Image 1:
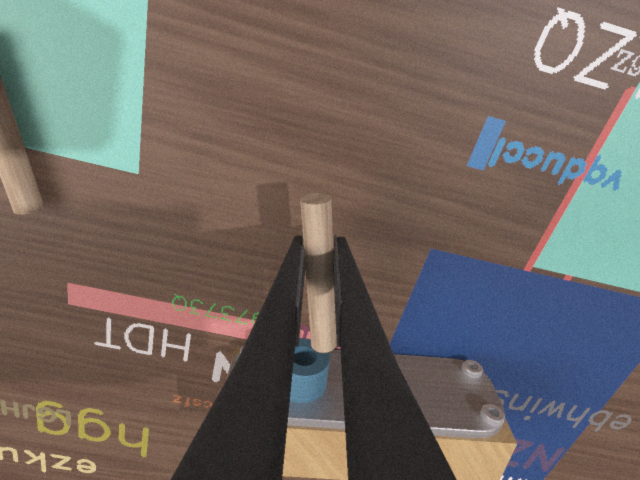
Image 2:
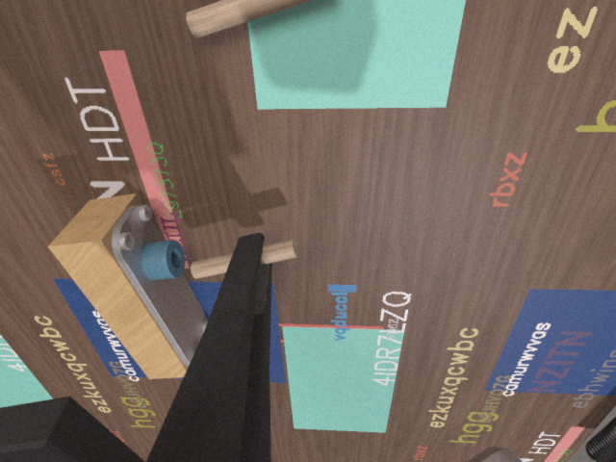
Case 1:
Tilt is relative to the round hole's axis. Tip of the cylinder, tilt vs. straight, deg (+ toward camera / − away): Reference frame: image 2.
-5°
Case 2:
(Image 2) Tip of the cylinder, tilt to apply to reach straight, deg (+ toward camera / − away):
5°
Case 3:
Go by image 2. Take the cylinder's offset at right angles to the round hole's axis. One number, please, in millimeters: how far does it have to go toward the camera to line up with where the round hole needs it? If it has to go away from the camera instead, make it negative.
+1.6 mm
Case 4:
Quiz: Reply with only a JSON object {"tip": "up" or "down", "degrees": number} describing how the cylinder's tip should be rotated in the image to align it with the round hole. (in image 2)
{"tip": "up", "degrees": 6}
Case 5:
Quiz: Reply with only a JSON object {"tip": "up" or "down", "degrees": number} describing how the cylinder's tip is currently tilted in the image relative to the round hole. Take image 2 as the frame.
{"tip": "down", "degrees": 6}
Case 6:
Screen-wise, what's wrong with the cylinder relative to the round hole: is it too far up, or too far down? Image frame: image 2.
It's too far down on the screen.
